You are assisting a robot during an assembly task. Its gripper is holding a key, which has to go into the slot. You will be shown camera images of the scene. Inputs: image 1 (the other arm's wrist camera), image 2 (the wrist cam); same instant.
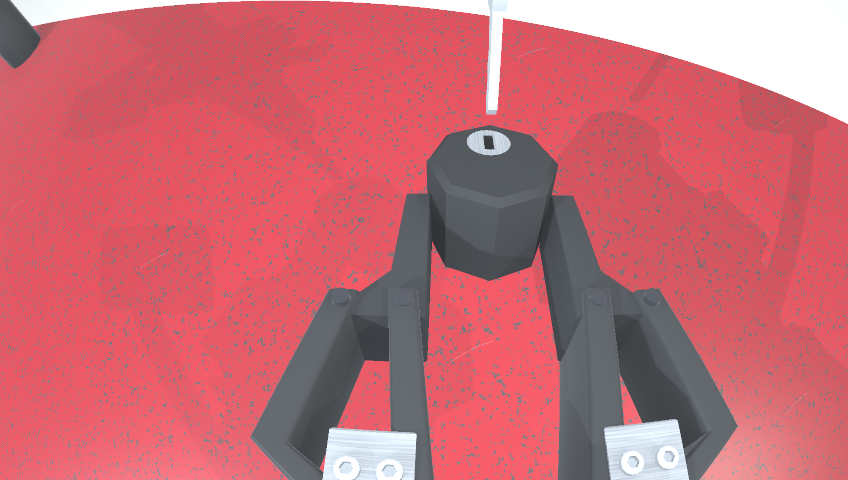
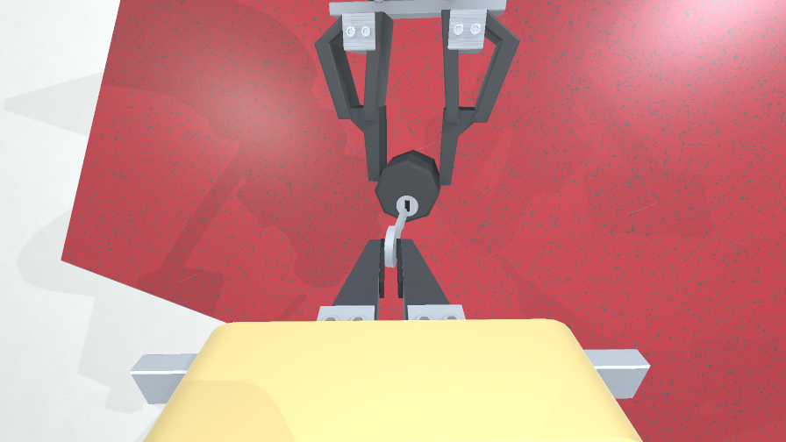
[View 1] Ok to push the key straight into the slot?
Yes. It's lined up and straight, so push it straight in.
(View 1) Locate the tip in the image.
(490, 112)
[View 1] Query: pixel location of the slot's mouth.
(488, 142)
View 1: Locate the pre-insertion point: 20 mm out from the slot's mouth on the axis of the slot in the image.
(492, 82)
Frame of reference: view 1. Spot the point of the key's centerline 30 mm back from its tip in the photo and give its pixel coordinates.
(496, 11)
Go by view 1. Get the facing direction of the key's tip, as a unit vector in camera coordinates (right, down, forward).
[0.03, 0.69, 0.72]
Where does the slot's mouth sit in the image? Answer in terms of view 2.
(407, 206)
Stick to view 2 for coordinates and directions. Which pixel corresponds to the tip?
(404, 212)
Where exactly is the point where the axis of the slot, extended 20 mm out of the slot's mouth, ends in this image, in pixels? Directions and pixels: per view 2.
(401, 219)
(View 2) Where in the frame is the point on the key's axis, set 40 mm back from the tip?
(392, 246)
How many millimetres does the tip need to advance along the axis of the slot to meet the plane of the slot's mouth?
10.4 mm
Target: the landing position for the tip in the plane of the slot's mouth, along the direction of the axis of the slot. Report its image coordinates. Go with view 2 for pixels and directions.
(407, 205)
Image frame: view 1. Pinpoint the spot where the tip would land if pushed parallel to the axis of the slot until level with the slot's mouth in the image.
(488, 142)
